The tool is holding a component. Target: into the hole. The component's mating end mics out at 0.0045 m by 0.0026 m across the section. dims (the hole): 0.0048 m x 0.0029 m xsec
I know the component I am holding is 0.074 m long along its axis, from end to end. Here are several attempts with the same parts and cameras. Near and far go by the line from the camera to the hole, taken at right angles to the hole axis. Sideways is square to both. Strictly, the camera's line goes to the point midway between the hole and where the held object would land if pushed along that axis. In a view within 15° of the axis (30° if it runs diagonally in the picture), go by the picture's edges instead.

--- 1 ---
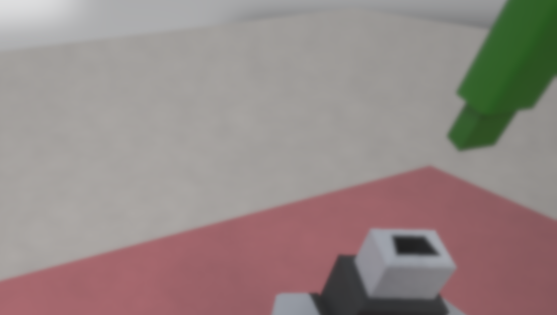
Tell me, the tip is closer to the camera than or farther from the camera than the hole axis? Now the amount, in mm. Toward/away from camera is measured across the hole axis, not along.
farther, 5.6 mm
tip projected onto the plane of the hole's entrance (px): (423, 217)

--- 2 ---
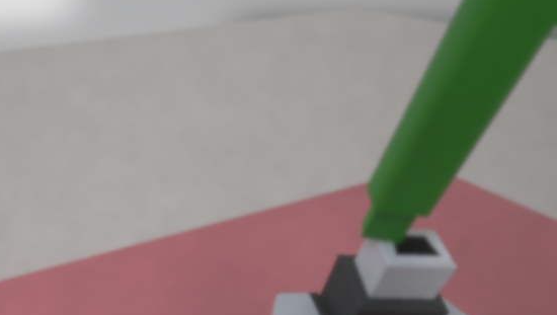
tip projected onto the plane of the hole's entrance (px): (377, 234)

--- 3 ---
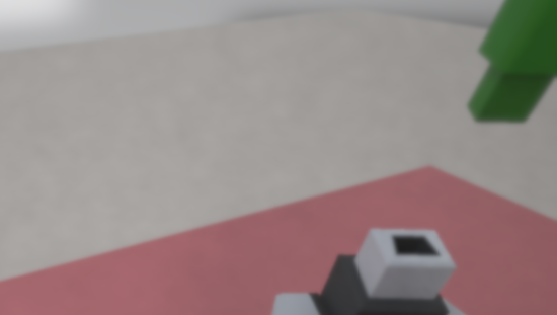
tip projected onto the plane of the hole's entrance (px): (412, 245)

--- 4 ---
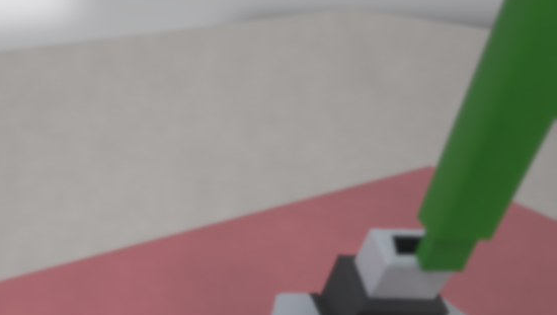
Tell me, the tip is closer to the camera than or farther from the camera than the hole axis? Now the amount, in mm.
closer, 1.6 mm
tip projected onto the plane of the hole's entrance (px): (434, 266)

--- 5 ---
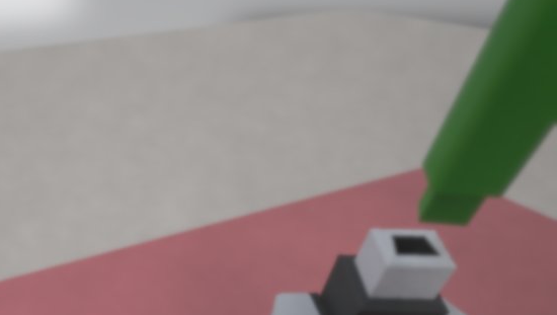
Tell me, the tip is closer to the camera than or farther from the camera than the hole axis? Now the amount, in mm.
closer, 3.4 mm
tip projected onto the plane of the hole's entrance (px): (407, 264)

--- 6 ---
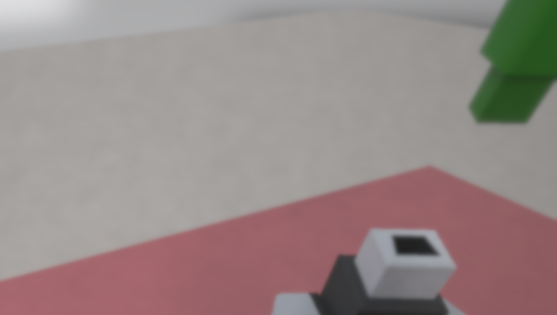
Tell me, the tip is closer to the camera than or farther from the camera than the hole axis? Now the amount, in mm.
0.0 mm
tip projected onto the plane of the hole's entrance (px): (414, 245)

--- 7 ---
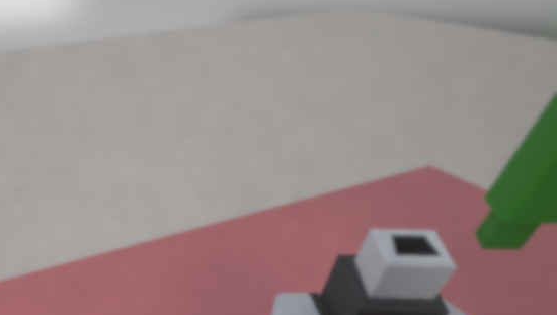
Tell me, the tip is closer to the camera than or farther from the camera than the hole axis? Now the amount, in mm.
farther, 7.2 mm
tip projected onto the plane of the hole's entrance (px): (493, 242)

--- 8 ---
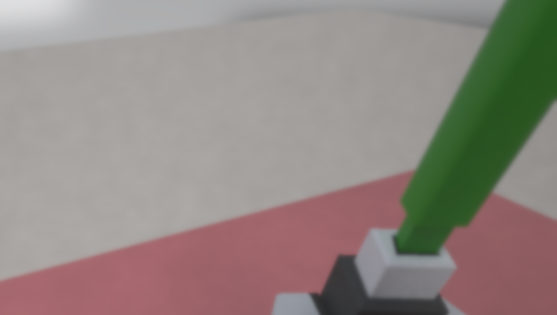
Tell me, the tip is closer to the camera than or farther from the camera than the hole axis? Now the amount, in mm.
0.0 mm
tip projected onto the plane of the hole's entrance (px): (413, 245)
